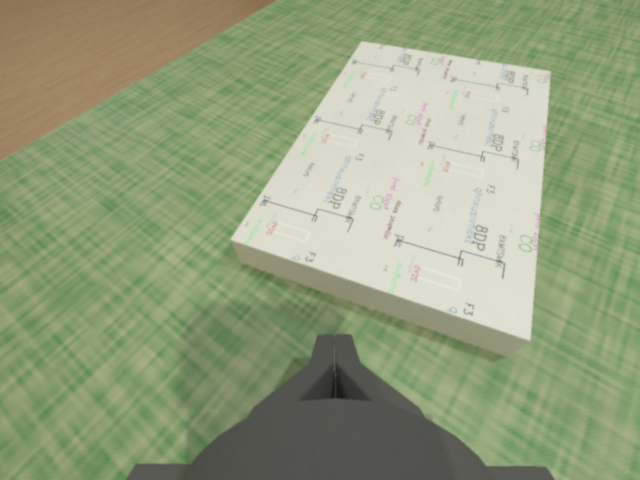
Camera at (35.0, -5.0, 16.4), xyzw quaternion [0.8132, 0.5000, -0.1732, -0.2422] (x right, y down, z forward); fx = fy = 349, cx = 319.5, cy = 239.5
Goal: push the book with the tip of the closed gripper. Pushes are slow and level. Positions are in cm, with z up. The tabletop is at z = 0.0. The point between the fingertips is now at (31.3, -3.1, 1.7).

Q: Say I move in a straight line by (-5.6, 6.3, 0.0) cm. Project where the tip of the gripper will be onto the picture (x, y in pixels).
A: (390, 208)

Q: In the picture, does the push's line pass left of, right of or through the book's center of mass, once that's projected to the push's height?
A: Through it

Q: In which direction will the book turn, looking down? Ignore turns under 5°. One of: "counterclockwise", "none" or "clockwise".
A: none
